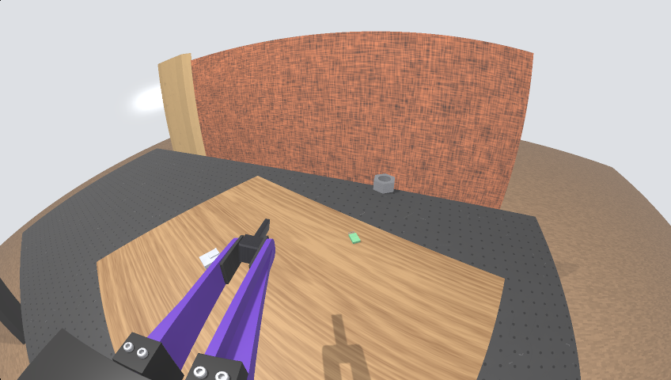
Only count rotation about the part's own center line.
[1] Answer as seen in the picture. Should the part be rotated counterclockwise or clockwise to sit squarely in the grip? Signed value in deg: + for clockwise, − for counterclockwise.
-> -12
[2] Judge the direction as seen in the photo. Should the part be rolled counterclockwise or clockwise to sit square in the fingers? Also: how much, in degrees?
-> 12 deg counterclockwise
